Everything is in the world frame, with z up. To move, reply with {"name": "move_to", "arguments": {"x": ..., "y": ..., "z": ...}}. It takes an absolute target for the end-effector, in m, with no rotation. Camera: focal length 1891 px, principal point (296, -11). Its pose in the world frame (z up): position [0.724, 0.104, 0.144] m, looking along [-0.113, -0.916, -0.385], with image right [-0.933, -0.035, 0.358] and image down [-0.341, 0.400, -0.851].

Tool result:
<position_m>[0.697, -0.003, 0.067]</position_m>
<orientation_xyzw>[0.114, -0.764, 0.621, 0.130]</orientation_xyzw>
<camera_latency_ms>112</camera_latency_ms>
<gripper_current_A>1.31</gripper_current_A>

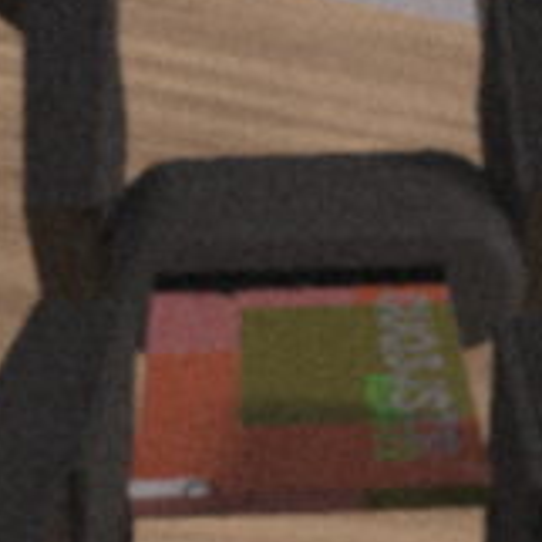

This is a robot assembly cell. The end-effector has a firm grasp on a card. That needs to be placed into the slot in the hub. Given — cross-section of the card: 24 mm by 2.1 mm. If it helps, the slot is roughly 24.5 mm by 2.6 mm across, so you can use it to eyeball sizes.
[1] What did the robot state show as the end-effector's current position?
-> [0.697, -0.003, 0.067]
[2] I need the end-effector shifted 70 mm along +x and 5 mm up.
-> {"name": "move_to", "arguments": {"x": 0.767, "y": -0.003, "z": 0.072}}
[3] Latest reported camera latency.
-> 112 ms
